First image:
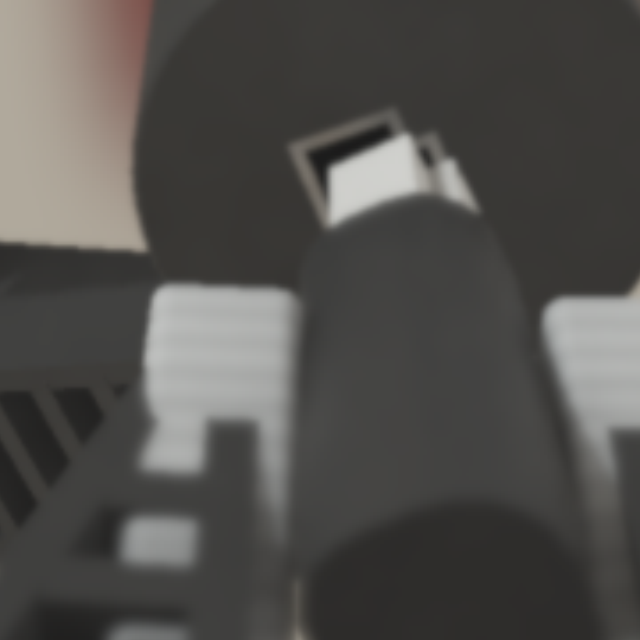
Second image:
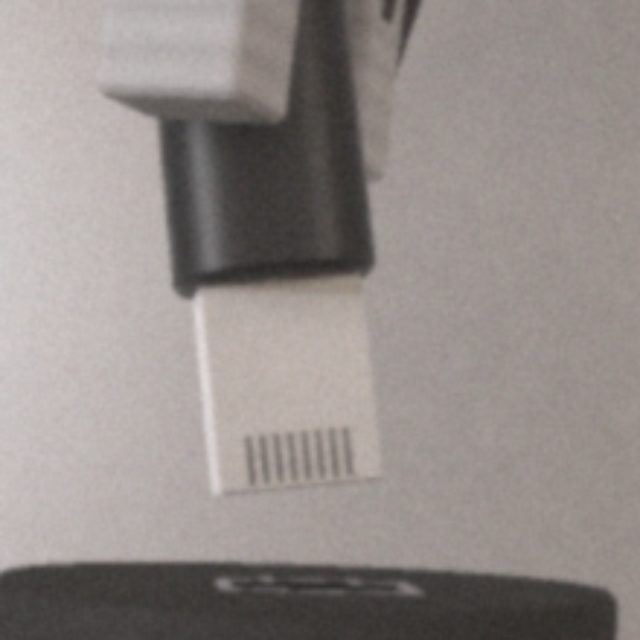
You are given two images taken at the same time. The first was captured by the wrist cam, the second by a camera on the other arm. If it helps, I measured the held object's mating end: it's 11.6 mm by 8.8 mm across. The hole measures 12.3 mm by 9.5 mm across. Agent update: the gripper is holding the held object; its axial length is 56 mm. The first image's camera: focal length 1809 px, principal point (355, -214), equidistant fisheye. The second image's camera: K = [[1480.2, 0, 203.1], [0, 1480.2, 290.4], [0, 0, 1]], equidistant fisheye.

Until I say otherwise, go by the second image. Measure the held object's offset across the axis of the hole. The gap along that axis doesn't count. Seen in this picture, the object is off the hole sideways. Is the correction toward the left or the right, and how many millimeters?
Toward the right, 1.8 mm

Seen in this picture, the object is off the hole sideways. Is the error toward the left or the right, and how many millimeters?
Toward the left, 1.8 mm

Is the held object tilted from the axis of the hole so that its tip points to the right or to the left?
right
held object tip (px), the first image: (400, 213)
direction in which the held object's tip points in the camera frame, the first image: [-0.02, -0.14, 0.99]
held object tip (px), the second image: (295, 488)
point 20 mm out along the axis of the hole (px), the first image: (388, 331)
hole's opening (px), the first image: (372, 197)
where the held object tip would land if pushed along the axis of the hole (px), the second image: (292, 583)
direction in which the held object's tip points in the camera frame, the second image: [0.10, 0.99, -0.14]
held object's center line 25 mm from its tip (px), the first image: (417, 355)

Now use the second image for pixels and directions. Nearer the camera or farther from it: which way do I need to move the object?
Nearer the camera.

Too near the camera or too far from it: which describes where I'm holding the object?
Too far from it.
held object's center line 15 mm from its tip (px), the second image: (274, 285)
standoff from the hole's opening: 6.9 mm
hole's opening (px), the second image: (317, 587)
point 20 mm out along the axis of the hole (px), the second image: (326, 307)
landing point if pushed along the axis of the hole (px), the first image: (394, 171)

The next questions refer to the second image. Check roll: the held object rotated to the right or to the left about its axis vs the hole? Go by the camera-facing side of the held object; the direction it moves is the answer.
right

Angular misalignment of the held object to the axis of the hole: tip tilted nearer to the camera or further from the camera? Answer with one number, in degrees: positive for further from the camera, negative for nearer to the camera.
-1
